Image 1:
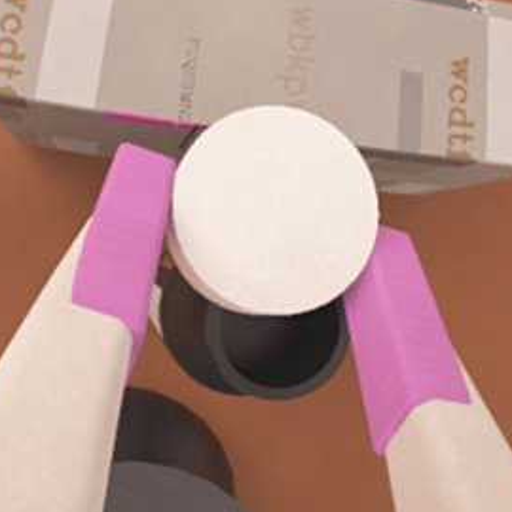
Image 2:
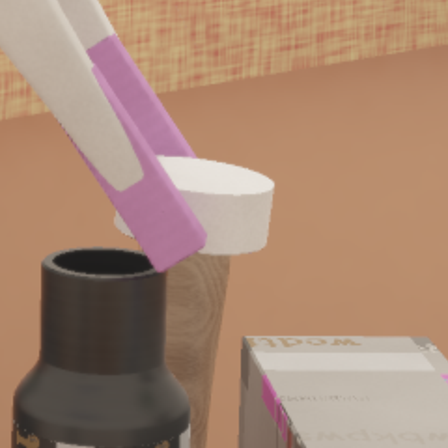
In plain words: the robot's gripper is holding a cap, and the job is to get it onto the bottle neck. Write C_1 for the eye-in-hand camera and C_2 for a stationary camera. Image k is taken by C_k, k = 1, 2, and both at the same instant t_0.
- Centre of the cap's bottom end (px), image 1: (259, 218)
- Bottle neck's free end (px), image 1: (281, 329)
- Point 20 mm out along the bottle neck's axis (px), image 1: (316, 344)
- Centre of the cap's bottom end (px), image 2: (190, 233)
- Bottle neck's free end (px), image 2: (104, 261)
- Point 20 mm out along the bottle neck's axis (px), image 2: (106, 162)
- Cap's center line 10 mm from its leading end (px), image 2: (196, 185)
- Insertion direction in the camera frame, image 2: [-0.01, 0.99, 0.15]
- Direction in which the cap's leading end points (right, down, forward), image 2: [-0.10, 0.98, 0.16]
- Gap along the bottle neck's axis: 4.2 mm
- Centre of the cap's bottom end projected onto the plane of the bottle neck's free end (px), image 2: (189, 254)
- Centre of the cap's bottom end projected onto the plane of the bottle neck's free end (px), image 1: (253, 219)

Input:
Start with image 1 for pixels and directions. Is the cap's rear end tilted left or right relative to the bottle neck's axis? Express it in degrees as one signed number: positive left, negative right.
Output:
-1

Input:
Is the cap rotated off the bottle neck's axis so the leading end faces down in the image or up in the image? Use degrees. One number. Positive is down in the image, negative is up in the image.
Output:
5

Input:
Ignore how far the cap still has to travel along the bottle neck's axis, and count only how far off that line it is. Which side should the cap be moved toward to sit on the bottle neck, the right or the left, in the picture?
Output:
right

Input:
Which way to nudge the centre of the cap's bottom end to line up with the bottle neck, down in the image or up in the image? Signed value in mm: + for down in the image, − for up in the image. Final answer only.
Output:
18.1

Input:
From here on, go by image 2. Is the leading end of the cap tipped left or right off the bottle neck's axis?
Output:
Left

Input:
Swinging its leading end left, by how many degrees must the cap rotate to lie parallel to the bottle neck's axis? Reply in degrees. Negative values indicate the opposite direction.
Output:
-5
